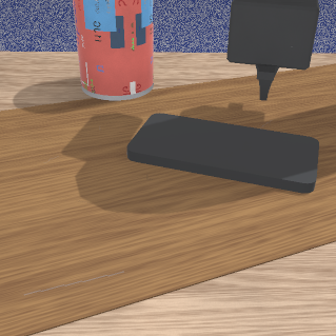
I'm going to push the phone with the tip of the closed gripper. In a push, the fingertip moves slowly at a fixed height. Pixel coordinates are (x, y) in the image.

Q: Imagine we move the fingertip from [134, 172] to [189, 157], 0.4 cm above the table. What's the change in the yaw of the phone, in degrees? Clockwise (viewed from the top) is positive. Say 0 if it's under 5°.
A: 11
